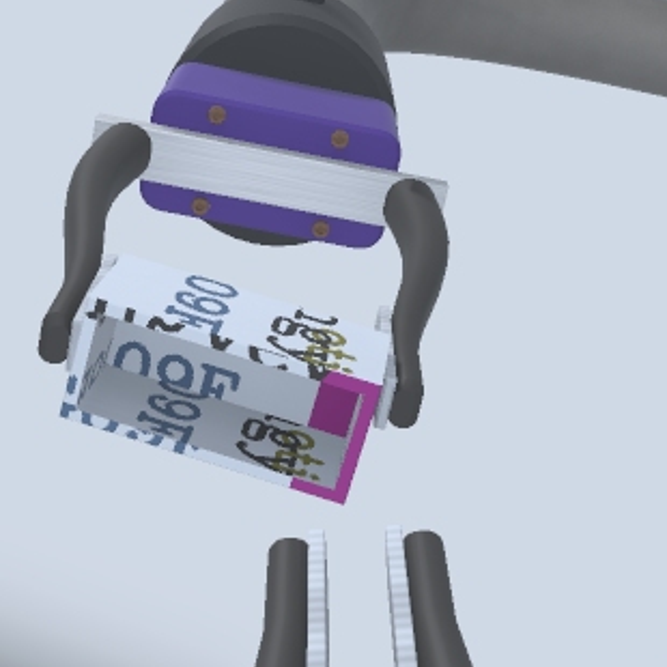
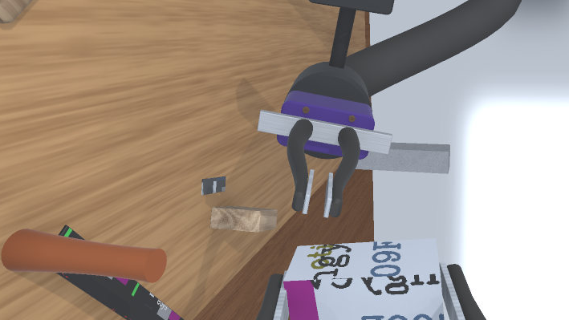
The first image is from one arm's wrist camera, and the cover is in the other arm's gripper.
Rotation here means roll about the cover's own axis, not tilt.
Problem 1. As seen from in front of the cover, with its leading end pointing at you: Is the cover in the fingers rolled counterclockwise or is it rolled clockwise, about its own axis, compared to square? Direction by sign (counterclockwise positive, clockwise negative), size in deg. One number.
-4
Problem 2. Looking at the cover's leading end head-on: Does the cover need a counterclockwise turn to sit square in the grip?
yes
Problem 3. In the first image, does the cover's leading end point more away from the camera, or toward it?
toward
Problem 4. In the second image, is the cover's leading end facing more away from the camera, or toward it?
away
